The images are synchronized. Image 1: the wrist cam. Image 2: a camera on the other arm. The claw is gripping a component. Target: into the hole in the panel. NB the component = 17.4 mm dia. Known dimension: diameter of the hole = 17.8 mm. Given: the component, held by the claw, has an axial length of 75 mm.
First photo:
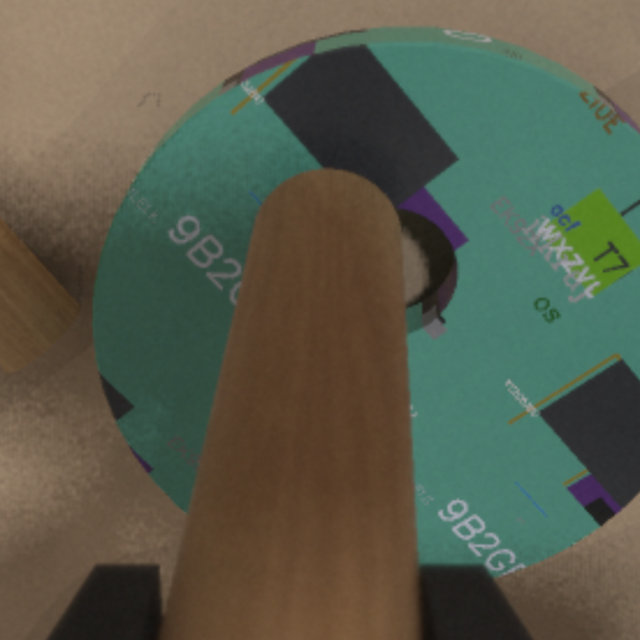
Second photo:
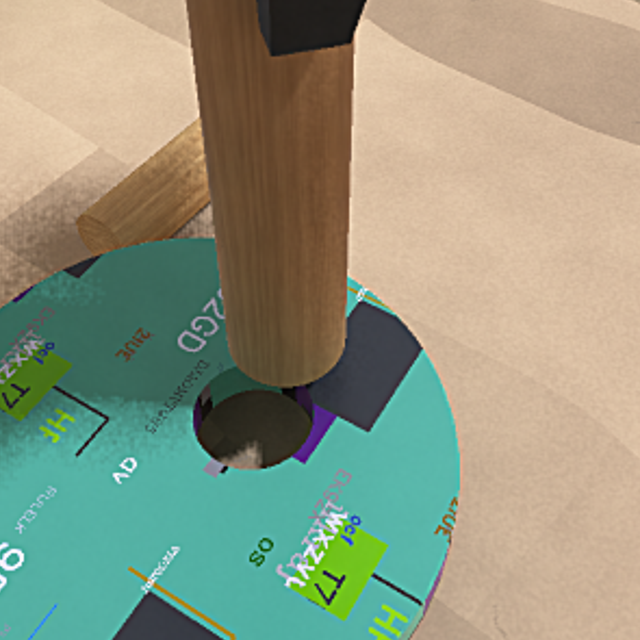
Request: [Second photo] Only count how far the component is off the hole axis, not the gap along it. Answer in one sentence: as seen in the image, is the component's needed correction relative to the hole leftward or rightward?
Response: Its needed correction is leftward.
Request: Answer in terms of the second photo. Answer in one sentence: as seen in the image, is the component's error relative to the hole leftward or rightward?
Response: Its error is rightward.
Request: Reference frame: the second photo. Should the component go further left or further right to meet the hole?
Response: left
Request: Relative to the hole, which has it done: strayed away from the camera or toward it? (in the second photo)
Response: away
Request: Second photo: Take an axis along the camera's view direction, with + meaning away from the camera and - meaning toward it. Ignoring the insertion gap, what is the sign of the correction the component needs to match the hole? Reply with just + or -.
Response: -
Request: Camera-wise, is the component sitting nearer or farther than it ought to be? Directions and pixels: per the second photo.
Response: farther
